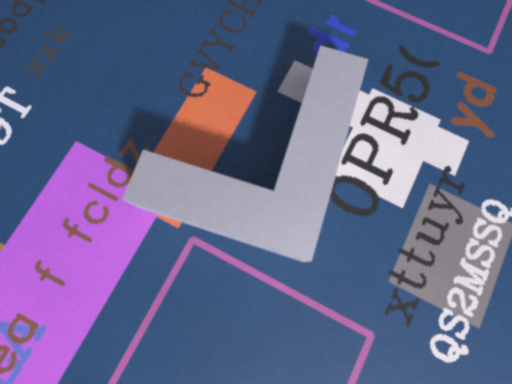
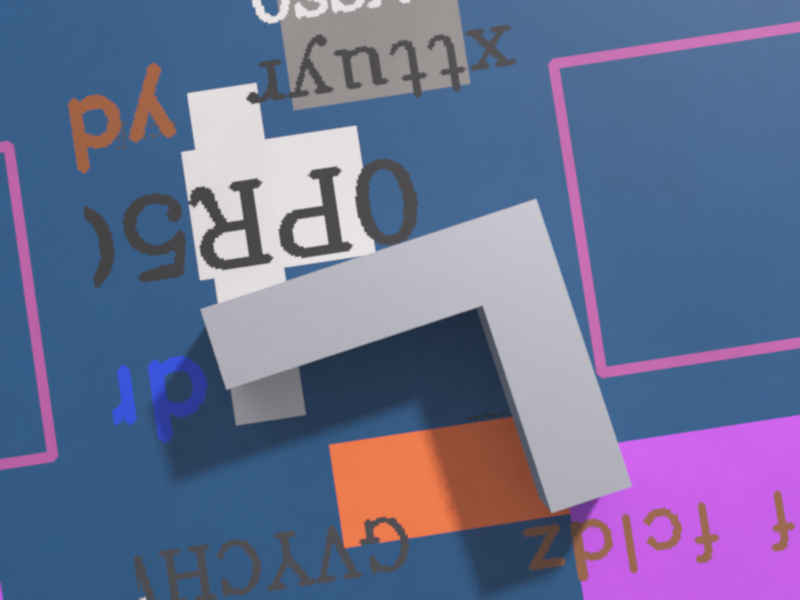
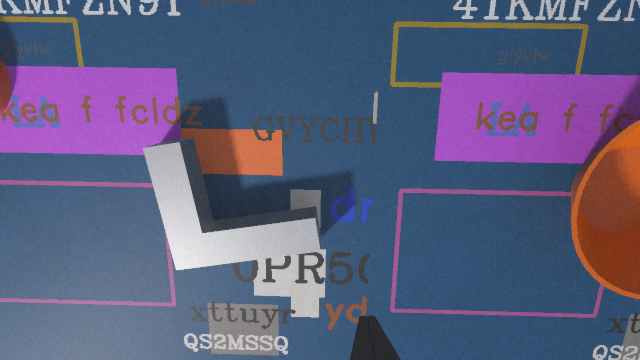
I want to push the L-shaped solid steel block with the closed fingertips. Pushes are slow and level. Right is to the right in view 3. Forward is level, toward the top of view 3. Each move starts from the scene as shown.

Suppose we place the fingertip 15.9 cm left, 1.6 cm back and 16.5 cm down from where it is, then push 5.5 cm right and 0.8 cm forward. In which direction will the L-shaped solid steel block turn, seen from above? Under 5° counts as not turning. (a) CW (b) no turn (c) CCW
a

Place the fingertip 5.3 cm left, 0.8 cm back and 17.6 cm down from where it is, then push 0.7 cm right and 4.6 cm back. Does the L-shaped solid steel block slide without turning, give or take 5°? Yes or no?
No

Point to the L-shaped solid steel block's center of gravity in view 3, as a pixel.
(222, 218)

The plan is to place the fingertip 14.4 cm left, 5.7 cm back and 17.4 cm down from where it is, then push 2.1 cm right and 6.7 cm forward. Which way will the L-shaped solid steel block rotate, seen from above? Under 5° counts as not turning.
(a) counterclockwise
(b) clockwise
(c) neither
b

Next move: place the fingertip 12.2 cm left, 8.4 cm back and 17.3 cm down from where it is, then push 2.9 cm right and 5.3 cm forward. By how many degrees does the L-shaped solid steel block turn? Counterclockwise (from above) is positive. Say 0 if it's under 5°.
-7

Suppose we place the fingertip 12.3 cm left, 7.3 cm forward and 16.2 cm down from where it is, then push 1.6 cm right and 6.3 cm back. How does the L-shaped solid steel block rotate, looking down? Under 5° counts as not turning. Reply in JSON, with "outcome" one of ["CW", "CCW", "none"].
{"outcome": "none"}

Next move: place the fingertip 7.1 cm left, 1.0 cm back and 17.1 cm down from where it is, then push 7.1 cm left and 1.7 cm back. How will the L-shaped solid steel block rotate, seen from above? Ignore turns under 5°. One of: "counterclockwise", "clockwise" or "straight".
counterclockwise

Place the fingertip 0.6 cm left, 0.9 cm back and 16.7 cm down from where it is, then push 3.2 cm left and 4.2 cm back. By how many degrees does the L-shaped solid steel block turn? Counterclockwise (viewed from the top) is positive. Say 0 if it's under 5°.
-18

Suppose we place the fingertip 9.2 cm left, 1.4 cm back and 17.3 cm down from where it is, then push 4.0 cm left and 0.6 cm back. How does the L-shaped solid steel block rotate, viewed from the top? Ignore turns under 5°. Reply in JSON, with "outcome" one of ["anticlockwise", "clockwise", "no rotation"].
{"outcome": "anticlockwise"}

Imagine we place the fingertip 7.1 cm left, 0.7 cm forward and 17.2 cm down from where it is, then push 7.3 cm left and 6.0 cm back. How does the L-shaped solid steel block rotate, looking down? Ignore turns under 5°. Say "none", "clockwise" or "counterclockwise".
counterclockwise
